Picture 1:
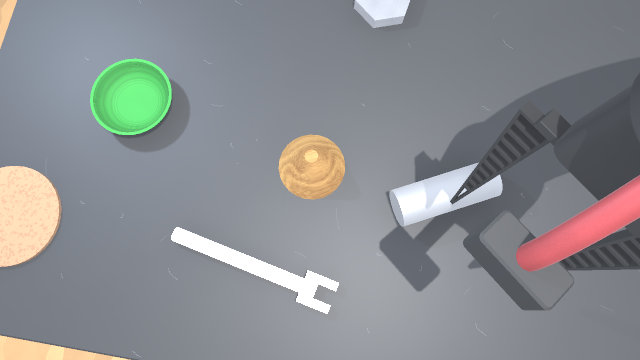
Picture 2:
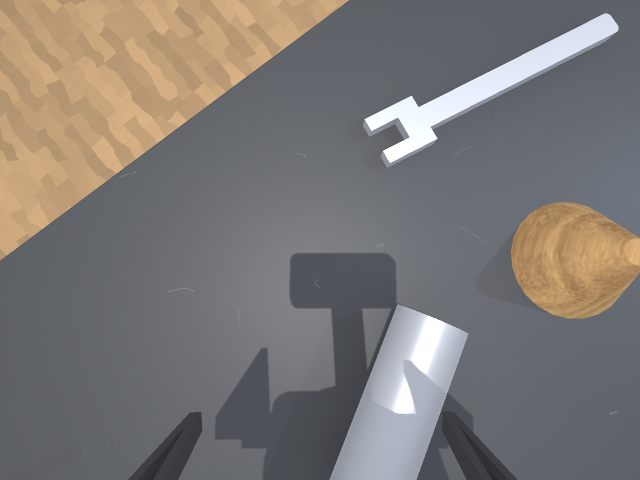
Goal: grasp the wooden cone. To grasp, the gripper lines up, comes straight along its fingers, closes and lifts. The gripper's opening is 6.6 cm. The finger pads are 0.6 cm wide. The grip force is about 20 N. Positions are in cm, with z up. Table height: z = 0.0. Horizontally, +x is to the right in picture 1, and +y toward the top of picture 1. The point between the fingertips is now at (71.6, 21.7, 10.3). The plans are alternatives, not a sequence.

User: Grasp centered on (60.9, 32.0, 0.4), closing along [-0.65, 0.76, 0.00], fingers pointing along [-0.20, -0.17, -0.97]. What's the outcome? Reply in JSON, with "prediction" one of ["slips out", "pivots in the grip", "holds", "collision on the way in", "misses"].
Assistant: {"prediction": "misses"}

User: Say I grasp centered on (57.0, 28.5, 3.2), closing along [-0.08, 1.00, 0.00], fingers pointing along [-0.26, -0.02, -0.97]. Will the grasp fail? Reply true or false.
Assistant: true

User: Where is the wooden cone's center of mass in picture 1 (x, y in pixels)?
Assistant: (311, 163)
